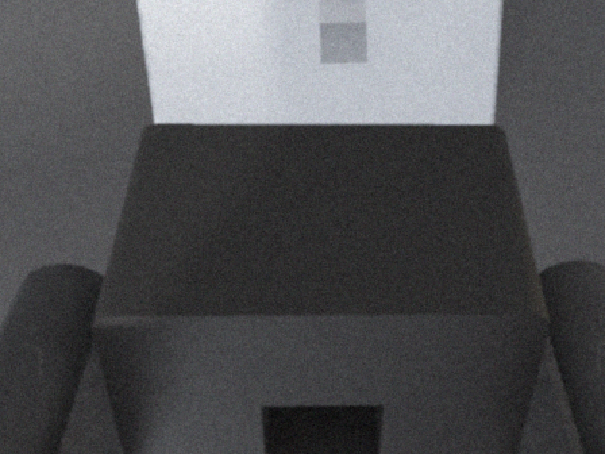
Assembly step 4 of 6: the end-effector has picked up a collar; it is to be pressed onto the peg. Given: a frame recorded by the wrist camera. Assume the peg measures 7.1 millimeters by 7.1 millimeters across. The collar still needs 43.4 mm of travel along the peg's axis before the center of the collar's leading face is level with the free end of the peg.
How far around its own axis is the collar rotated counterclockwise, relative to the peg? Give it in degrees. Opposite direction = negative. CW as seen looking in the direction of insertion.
-2
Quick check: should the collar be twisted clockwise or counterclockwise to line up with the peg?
counterclockwise
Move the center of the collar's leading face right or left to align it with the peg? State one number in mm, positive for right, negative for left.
2.9
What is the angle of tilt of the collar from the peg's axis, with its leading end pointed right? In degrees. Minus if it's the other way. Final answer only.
1
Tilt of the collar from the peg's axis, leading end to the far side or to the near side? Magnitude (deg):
near side, 8°
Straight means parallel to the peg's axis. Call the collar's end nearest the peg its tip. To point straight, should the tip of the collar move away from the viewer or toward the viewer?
away
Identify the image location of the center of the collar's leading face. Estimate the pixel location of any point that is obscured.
(324, 242)
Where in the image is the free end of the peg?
(343, 43)
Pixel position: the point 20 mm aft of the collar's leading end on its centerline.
(322, 422)
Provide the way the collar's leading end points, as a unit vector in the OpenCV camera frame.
[-0.02, -0.59, 0.81]
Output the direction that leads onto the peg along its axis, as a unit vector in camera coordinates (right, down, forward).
[-0.03, -0.46, 0.89]
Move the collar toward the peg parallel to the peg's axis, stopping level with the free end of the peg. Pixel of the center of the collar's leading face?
(324, 43)
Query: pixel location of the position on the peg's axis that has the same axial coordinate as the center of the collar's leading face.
(351, 241)
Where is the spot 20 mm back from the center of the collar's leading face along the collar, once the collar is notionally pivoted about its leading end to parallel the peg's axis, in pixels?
(324, 402)
